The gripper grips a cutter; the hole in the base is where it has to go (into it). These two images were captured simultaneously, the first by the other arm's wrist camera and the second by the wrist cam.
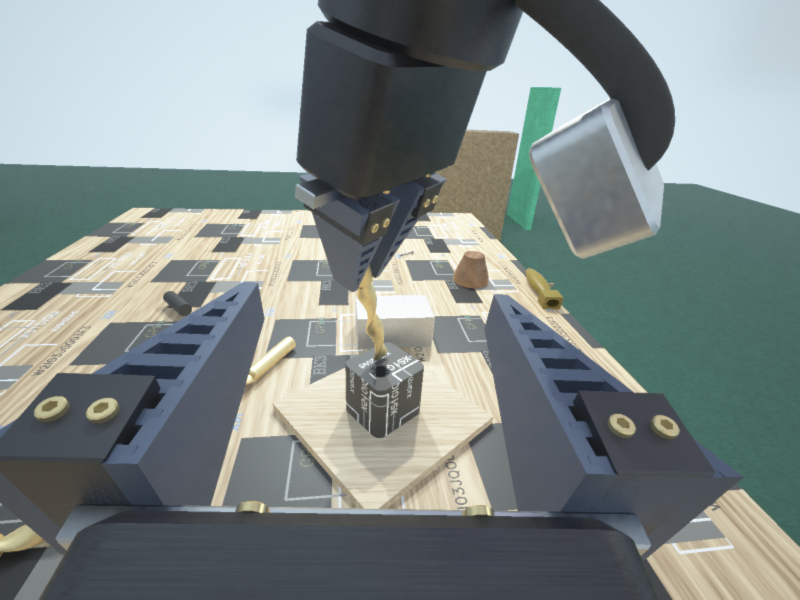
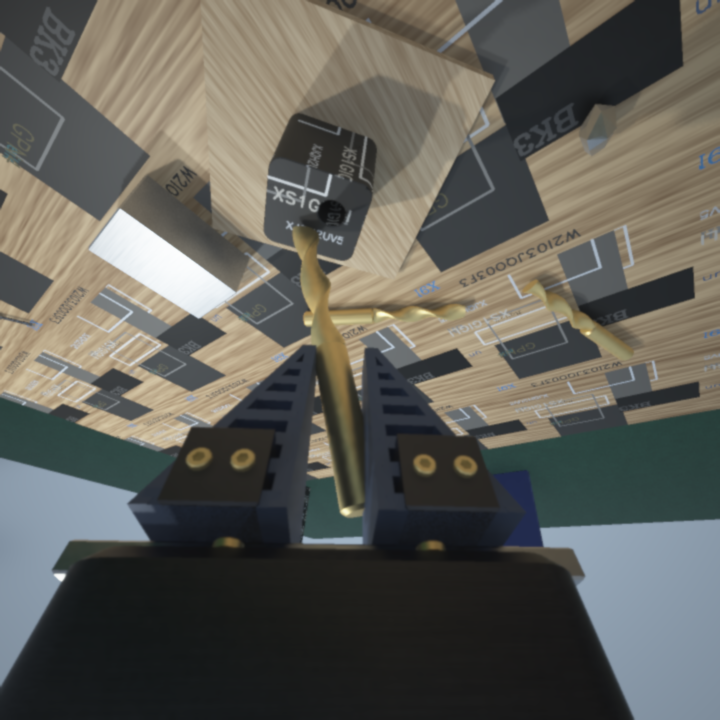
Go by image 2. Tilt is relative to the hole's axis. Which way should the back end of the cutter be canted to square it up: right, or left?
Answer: It should be canted left.
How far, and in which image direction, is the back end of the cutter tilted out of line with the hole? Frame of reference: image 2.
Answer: 16° to the right
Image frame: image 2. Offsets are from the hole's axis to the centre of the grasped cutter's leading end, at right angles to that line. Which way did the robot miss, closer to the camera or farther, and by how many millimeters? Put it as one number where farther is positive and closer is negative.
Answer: +10.9 mm
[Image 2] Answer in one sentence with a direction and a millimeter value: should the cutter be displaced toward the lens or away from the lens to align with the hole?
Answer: It should be displaced 10.9 mm toward the lens.
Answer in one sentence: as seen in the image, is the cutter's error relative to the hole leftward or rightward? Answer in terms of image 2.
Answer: Its error is leftward.
